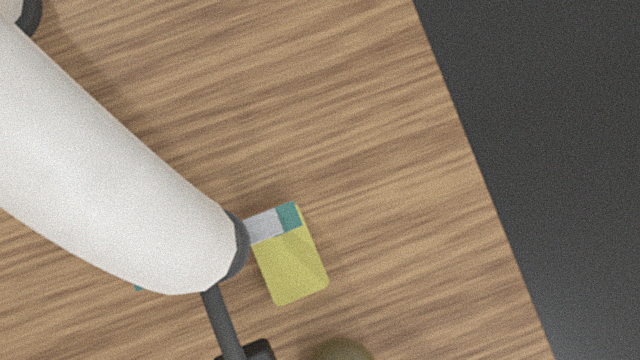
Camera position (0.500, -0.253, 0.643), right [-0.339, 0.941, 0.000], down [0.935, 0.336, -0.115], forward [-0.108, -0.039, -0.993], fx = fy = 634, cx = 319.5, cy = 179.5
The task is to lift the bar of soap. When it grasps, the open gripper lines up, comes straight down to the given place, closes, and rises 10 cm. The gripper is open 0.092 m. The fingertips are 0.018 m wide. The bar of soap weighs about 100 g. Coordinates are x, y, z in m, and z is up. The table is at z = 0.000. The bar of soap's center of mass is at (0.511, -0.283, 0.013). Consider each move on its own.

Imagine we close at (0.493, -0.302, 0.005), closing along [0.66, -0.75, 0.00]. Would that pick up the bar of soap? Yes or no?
Yes

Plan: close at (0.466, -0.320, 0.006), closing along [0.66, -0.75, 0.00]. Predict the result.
The fingers miss it, and close on air.

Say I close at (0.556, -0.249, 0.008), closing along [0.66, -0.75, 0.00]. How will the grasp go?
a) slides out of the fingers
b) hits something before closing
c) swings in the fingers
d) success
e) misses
e

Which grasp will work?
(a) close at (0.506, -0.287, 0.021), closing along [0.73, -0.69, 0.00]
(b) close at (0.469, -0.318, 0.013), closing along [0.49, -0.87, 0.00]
(a)

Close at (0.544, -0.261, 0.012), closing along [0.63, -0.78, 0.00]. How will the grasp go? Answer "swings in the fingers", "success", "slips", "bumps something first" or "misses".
success

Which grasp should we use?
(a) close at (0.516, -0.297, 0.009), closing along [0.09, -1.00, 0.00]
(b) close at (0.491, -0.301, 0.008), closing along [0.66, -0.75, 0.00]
(b)

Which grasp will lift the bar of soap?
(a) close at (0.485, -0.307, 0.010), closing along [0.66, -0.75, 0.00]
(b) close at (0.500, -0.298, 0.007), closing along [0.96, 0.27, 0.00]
(a)
